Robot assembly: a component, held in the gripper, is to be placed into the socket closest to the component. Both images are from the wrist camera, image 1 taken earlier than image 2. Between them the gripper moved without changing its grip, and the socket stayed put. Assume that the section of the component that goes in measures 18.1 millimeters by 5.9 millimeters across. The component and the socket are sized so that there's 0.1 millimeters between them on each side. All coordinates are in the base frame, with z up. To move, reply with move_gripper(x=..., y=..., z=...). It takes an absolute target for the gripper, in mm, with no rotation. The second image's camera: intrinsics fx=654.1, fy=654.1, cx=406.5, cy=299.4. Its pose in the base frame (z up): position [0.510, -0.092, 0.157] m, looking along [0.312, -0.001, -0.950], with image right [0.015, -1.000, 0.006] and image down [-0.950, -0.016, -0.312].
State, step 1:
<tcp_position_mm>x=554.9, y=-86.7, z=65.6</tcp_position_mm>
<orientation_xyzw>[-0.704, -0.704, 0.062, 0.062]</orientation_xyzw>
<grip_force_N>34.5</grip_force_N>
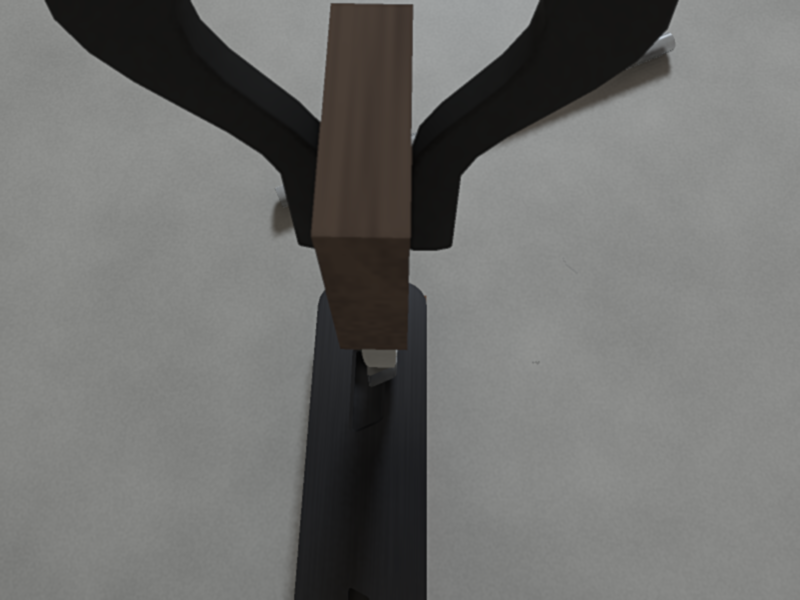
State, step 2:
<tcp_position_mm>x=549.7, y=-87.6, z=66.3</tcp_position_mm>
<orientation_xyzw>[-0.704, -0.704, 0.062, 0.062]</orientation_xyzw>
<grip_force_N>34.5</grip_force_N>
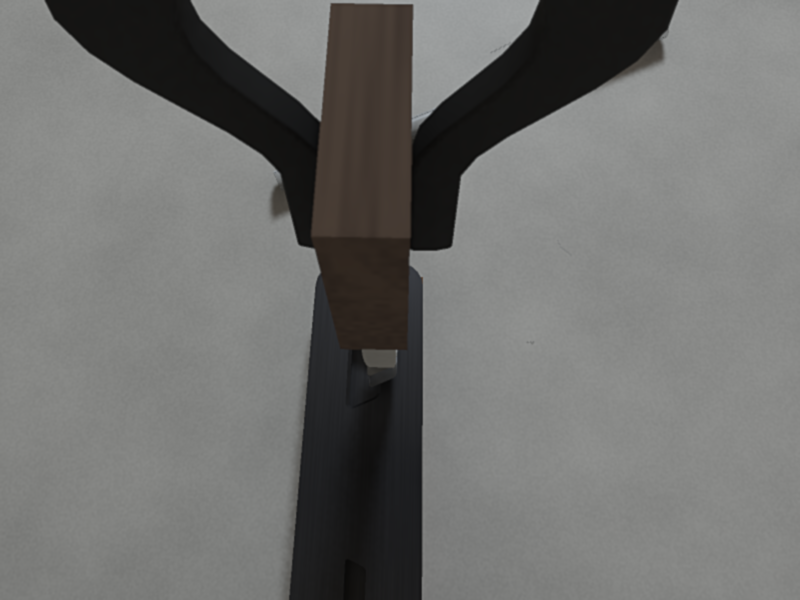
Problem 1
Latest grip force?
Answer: 34.5 N
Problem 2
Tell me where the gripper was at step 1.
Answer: x=554.9, y=-86.7, z=65.6
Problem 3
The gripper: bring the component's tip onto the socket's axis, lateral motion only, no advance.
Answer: move_gripper(x=547.0, y=-83.2, z=66.7)
